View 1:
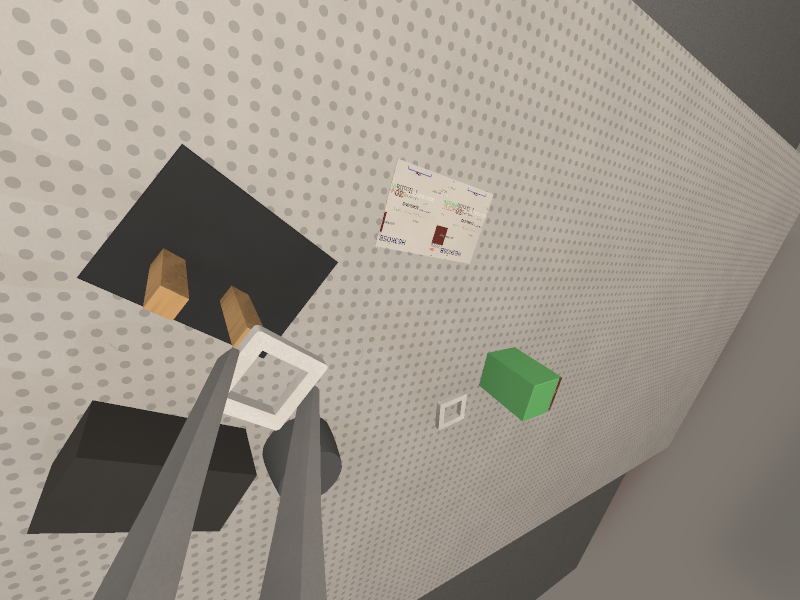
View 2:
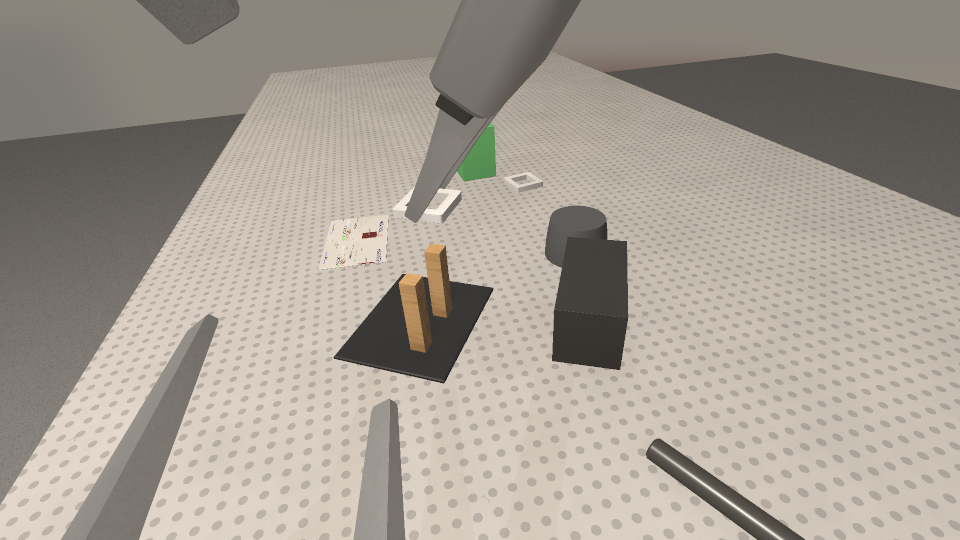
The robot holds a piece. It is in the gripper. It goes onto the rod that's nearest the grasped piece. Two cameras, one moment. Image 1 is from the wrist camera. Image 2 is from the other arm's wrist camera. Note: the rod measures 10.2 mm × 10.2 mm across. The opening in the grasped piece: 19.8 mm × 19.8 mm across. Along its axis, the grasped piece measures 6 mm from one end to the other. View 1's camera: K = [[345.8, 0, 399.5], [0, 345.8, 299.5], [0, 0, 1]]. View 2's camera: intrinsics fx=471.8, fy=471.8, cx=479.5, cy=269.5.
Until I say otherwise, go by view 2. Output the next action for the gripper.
It's lined up and straight, so guide it straight on.
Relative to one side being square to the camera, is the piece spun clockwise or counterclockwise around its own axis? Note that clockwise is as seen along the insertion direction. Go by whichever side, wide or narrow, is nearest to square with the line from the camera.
clockwise
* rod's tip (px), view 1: [250, 342]
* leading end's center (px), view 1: [266, 375]
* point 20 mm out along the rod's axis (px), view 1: [259, 366]
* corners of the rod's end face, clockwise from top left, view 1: [247, 327], [268, 337], [253, 356], [232, 346]
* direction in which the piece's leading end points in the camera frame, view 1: [-0.49, -0.36, 0.80]
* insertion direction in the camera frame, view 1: [-0.51, -0.38, 0.77]
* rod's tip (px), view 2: [435, 248]
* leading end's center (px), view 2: [428, 208]
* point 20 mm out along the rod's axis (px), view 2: [431, 219]
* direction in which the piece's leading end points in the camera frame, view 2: [0.06, 0.81, 0.58]
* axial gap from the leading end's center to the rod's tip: 27.5 mm
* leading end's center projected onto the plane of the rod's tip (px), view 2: [433, 248]
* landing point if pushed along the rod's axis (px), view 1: [252, 340]
